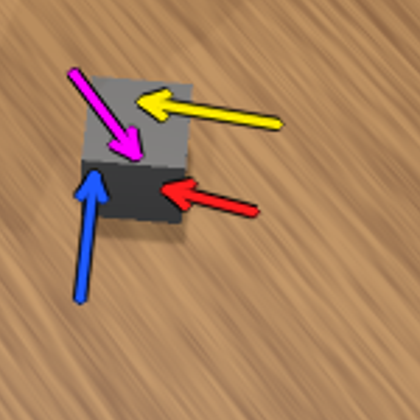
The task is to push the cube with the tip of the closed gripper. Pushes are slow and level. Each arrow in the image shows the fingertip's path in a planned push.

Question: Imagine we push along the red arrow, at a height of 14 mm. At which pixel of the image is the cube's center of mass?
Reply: [136, 150]

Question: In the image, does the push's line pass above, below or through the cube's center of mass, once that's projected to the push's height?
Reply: Below it

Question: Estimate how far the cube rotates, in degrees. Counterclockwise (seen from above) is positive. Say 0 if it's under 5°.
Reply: -13
